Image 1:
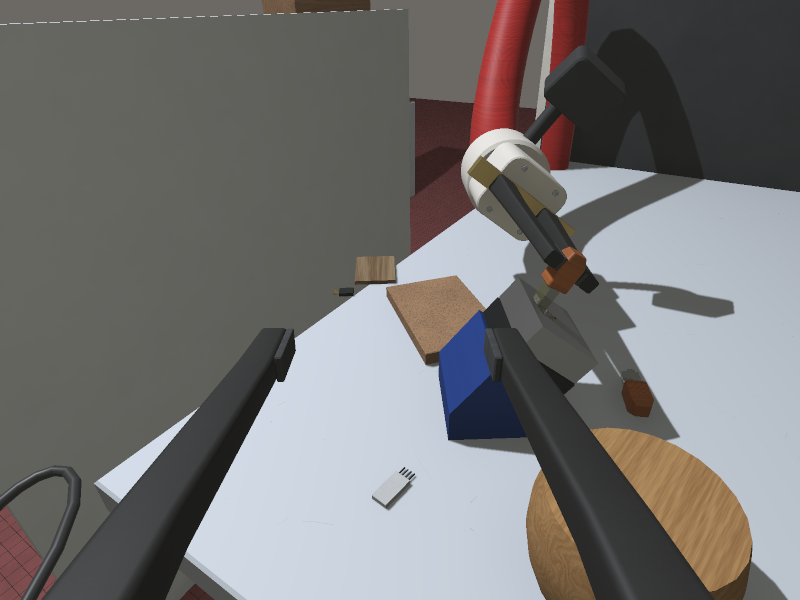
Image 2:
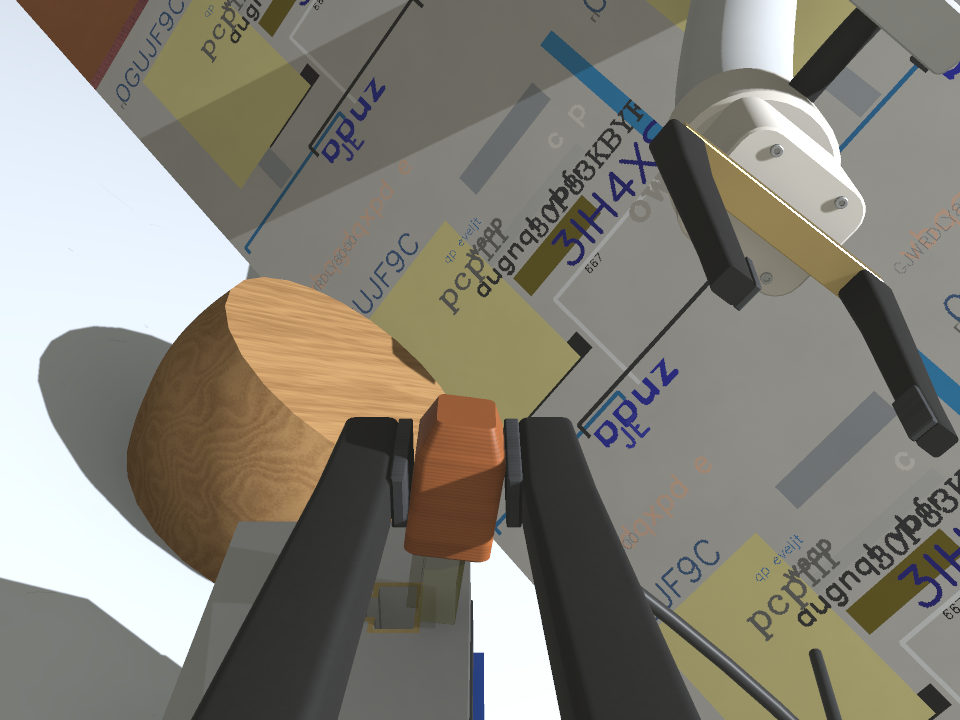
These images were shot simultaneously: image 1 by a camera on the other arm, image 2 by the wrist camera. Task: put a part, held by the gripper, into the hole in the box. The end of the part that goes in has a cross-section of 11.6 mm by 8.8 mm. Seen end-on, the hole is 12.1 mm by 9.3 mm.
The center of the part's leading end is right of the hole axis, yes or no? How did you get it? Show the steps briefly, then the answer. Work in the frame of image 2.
Leading end at (437, 602), hole at (396, 607)
Gap along the axis ≈ 1.8 mm
Pushed straight in, it lands at (437, 610)
Its miss has a component of 41.0 px right
Scale that way ≈ 5.54 px/mm
Offset = 41.0 / 5.54 = 7.4 mm
So: Yes

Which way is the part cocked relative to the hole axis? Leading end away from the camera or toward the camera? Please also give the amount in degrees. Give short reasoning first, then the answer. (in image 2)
Leading end at (437, 602)
30 mm back along its center line: (459, 460)
If it were straight, that would be at (433, 457)
The difference has a component of 2.2 px toward the camera
At about 3.04 px/mm, that's 2.2 / 3.04 = 0.7 mm
Its rear end leans asin(0.7 / 30) = 1° that way, so its leading end points away from the camera
So: Away, 1°

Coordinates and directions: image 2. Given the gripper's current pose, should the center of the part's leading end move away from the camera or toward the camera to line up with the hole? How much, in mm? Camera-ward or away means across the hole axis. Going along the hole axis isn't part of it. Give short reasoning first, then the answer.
Image 2: leading end at (437, 602), hole at (396, 607)
Image 1: leading end at (538, 303), hole at (545, 311)
Let g be the gap along the axis, d the offset away from image 2's camera, and s the offset to the right in image 2
s ≈ 7.4 mm
In image 2 it looks 0.4 mm out along the axis: 0.78 g + 0.62 d - 0.02 s = 0.4
In image 1 it looks 0.9 mm out along the axis: 0.97 g - 0.18 d - 0.15 s = 0.9
Solving: g = 1.8 mm, d = -1.4 mm
So: Away, 1.4 mm

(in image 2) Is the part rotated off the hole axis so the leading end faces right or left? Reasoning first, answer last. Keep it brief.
Leading end at (437, 602)
30 mm back along its center line: (459, 460)
If it were straight, that would be at (433, 457)
The difference has a component of 25.0 px right
At about 5.97 px/mm, that's 25.0 / 5.97 = 4.2 mm
Its rear end leans asin(4.2 / 30) = 8° that way, so its leading end points left
So: Left
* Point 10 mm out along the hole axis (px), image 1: (556, 300)
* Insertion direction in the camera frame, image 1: [-0.59, 0.70, 0.40]
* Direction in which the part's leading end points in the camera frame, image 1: [-0.47, 0.77, 0.43]
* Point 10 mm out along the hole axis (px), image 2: (394, 561)
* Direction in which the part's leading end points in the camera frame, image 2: [-0.14, 0.89, 0.43]
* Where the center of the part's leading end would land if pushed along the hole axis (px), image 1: (536, 305)
